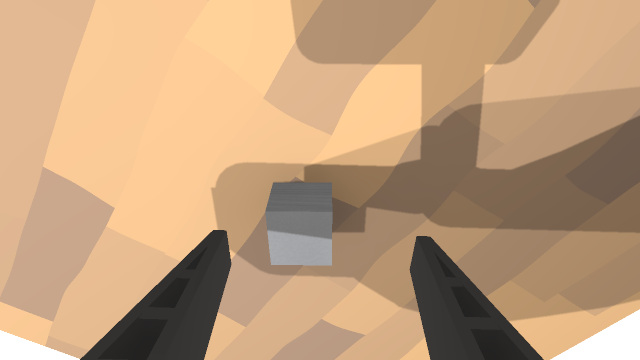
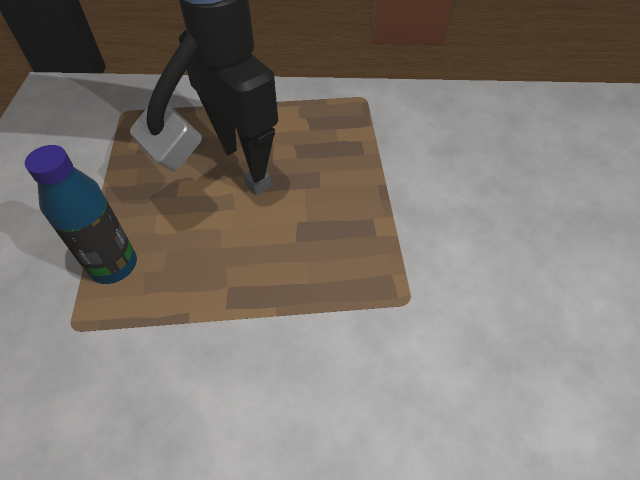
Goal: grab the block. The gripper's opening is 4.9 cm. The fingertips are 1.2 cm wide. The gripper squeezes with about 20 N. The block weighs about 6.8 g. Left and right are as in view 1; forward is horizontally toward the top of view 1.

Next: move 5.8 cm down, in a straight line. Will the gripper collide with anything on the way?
Yes

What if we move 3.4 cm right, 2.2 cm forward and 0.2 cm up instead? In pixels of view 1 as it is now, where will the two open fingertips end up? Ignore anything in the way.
[363, 180] and [578, 186]

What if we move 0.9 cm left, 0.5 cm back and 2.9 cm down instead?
[226, 204] and [367, 207]

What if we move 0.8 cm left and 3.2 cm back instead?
[218, 324] and [374, 329]
